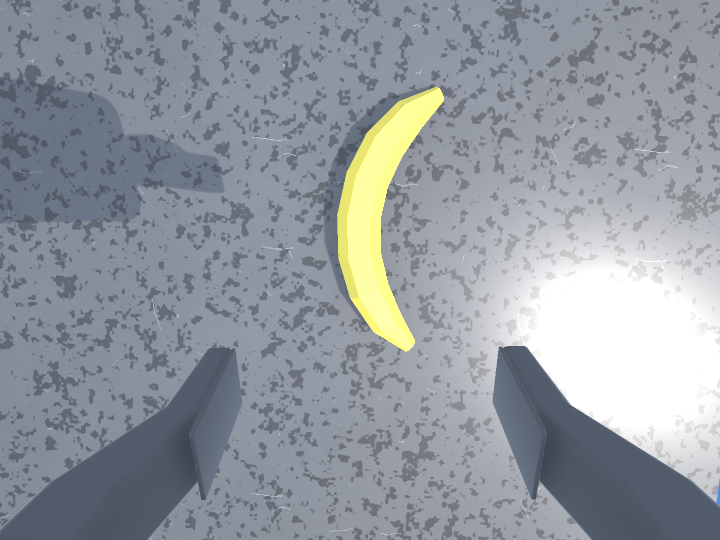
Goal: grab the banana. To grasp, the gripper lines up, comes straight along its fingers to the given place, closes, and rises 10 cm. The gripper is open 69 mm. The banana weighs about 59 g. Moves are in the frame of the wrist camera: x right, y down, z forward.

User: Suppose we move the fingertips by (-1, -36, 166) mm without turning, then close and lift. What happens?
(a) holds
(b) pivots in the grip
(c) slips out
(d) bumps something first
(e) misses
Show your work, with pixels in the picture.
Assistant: Open fingertips: (305, 258) and (415, 257)
Their height above the table: 8 mm
Way in: clear.
The fingers overlap it by 17 mm from their tips.
Width at the pads: 28 mm
Once gripped, the pads press on it about 5° from head-on.
Weight: about 59 g
Center of mass: (375, 219)
The pads can hold that.
Answer: a

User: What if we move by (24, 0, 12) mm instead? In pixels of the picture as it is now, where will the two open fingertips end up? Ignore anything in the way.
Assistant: (331, 367) and (566, 365)

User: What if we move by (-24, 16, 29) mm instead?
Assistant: (189, 405) and (396, 404)

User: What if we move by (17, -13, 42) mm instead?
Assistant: (316, 312) and (509, 311)
